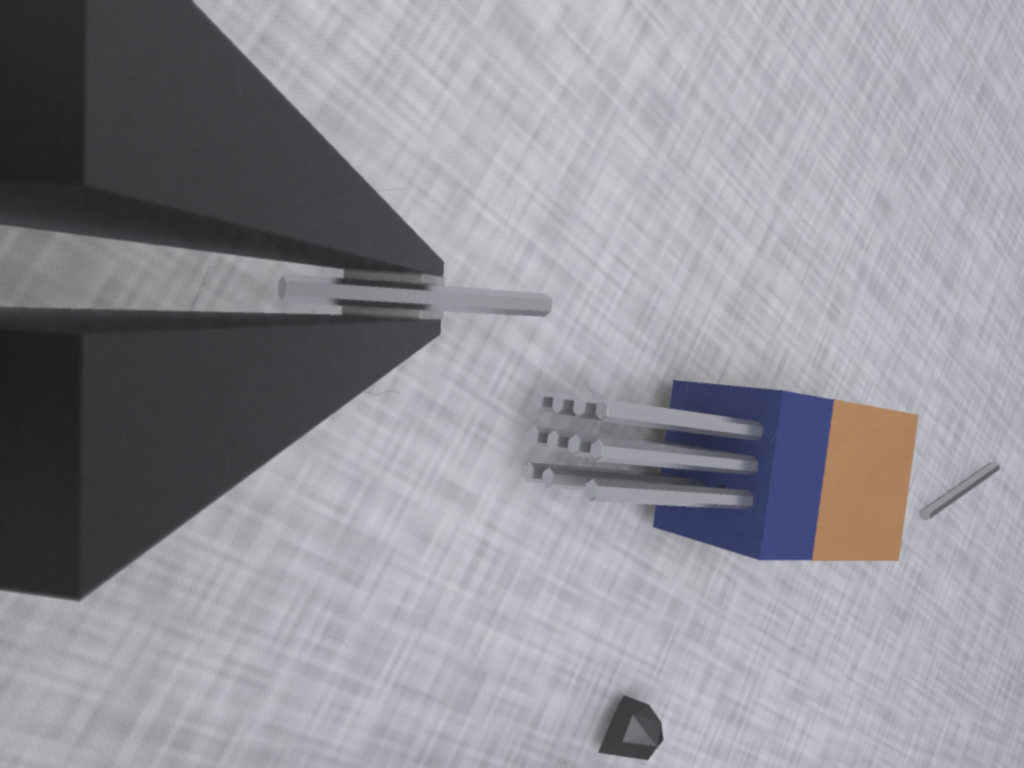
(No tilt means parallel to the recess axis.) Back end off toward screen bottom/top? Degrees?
Toward screen bottom, 7.1°

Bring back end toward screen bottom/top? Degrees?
Toward screen top, 7.1°

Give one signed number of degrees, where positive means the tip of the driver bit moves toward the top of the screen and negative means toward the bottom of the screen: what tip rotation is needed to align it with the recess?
-7.1

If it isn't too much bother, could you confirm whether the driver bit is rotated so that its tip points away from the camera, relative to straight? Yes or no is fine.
Yes

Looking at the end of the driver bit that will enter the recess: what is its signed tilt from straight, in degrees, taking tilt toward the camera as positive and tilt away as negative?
-3.1°

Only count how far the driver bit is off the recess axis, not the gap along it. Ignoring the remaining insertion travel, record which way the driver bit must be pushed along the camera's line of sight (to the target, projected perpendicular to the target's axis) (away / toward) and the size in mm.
Away, 6.7 mm

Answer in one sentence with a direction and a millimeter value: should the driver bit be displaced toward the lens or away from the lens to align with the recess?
It should be displaced 6.7 mm away from the lens.

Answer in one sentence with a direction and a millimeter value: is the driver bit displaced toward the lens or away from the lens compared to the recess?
It is displaced 6.7 mm toward the lens.

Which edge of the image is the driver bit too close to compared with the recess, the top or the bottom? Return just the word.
top

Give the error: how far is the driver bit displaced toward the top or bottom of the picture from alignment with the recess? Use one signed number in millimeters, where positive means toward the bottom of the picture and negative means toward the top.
-42.8 mm

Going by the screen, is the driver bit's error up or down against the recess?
The error is up on the screen.
